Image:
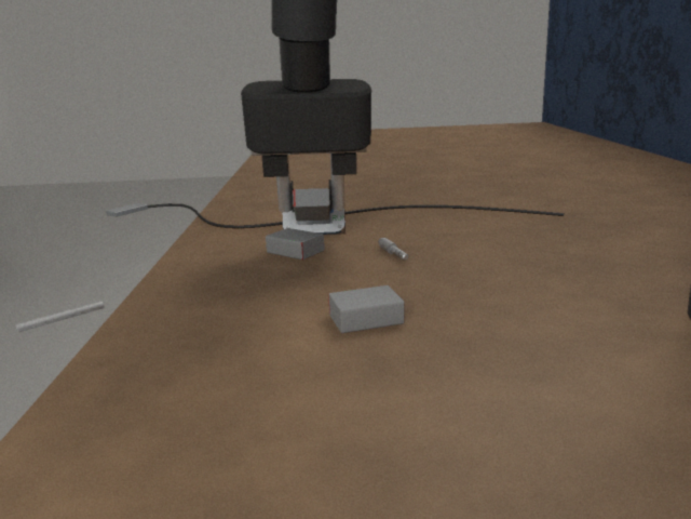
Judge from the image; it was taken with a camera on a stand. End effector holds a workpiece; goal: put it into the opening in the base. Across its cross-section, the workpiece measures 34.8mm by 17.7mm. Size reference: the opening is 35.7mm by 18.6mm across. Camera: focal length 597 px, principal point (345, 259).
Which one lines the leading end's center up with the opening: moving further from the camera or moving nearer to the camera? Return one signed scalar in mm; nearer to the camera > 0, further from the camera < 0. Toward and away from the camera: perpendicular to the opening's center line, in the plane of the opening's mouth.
-3.7
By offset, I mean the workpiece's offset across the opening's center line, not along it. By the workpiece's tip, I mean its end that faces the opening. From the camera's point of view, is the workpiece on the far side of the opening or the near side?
The near side
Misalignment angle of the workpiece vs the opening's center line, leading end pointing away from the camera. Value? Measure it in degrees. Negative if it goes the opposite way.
0.7
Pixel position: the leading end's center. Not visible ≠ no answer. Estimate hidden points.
(312, 212)
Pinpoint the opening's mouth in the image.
(313, 215)
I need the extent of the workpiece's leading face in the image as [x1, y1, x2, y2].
[295, 204, 329, 220]
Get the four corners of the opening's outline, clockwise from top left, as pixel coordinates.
(296, 208), (330, 206), (330, 223), (297, 224)
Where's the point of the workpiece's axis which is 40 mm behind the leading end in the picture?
(311, 199)
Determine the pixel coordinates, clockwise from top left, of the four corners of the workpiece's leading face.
(295, 205), (328, 204), (329, 219), (296, 220)
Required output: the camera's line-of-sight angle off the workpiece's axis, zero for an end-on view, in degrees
18.5°
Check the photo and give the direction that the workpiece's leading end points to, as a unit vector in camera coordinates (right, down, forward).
[-0.03, 0.24, 0.97]
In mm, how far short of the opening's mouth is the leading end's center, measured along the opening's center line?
Can't tell exactly at this size: probably 0 to 46 mm. A closer look would help.
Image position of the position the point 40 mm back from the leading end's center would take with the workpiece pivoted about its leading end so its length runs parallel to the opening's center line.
(310, 199)
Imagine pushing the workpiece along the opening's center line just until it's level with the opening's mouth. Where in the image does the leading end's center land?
(313, 219)
